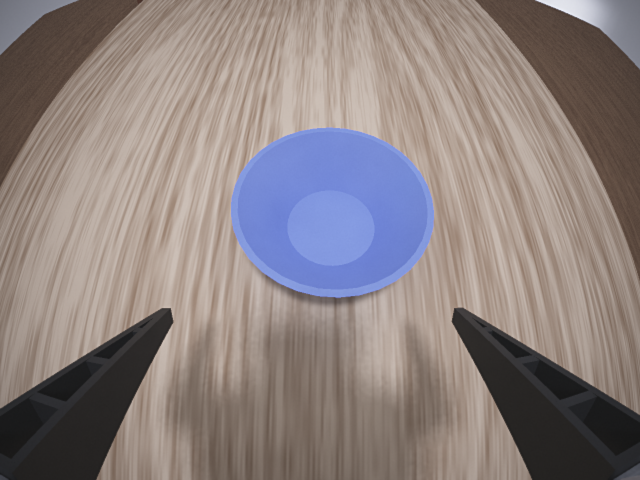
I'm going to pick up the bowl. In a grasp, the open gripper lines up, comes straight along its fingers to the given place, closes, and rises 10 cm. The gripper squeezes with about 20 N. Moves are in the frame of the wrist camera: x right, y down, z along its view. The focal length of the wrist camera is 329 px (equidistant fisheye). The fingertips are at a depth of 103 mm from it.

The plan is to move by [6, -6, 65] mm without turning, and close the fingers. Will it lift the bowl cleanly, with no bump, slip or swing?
No.
